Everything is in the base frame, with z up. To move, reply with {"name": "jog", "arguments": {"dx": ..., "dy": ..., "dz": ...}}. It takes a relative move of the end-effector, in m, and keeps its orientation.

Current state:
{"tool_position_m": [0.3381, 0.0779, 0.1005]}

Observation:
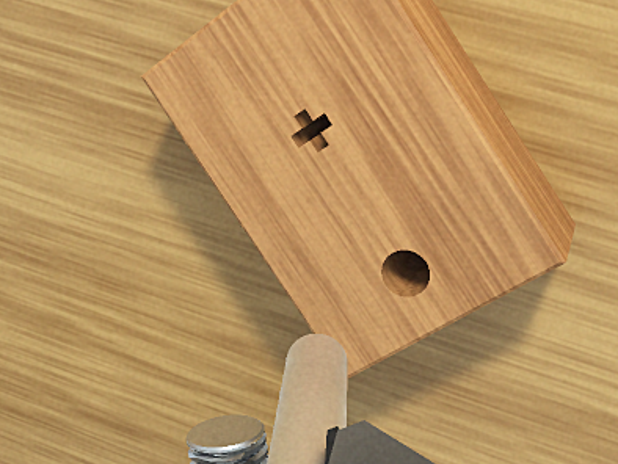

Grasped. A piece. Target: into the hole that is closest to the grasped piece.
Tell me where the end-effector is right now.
[0.3381, 0.0779, 0.1005]
